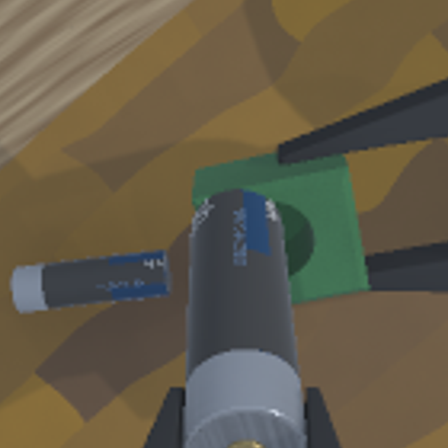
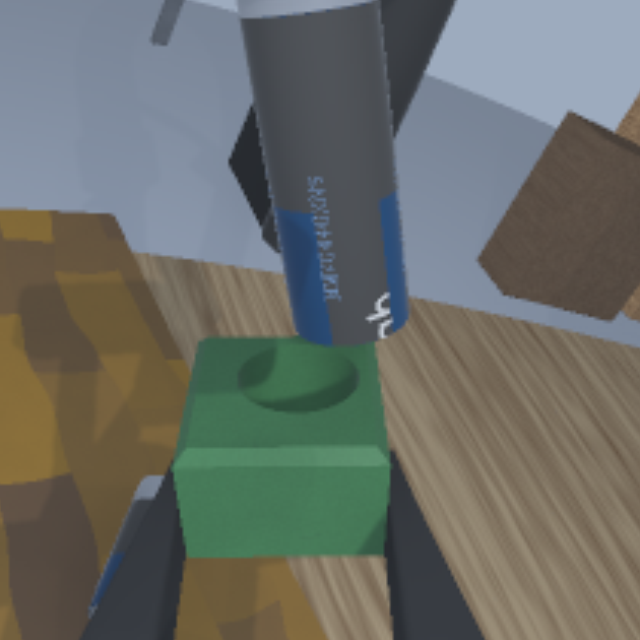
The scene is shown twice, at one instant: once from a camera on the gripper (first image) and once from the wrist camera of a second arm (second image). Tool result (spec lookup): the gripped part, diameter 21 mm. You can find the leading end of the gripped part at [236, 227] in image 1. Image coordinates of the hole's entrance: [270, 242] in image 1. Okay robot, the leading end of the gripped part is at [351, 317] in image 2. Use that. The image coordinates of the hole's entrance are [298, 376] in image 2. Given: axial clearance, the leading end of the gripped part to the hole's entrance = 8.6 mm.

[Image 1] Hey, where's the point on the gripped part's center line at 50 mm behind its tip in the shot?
[242, 372]
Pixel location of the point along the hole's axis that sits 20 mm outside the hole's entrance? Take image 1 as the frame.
[273, 279]
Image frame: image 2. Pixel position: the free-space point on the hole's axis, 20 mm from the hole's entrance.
[296, 276]
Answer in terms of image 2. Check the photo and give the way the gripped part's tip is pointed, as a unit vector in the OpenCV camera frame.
[0.11, 0.73, 0.67]
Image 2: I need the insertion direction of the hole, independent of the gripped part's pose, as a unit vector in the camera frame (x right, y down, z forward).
[-0.03, 0.73, 0.68]
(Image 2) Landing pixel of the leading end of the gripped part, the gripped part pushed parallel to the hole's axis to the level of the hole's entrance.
[350, 357]
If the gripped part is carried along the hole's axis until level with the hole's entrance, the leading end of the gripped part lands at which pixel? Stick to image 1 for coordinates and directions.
[236, 212]
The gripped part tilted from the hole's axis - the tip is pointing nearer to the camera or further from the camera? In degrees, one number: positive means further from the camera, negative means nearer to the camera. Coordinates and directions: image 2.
-1
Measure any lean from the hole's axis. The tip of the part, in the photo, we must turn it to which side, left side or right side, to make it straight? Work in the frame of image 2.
left
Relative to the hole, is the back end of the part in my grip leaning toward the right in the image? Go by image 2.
No
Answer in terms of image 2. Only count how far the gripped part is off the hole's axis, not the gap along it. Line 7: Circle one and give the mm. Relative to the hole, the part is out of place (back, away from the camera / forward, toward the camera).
Back, away from the camera, 6.4 mm
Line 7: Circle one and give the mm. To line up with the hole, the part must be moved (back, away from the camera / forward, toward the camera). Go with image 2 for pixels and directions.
Forward, toward the camera, 6.4 mm
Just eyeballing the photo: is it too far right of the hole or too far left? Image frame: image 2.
It's too far right.
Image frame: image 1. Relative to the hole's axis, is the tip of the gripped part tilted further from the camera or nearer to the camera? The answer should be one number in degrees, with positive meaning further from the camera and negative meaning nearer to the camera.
-8
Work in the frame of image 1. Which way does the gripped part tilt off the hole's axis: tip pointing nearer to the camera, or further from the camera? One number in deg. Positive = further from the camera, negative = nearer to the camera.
-8
